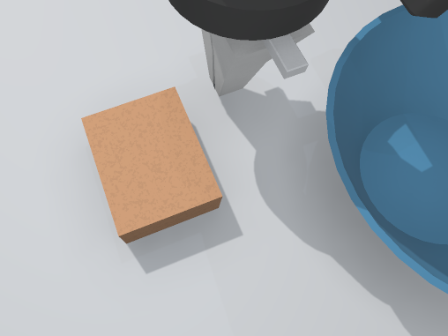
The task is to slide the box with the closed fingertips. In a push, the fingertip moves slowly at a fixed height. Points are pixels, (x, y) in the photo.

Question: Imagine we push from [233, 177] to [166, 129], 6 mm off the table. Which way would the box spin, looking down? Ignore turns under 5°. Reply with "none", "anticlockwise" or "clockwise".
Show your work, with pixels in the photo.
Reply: In the photo, it goes mostly left.
The center of mass is at [151, 163]. Projected to the push's height, it's at [152, 168].
The push's line passes above the center of mass.
Pushing left, above the center of mass, turns it counterclockwise.
Answer: anticlockwise
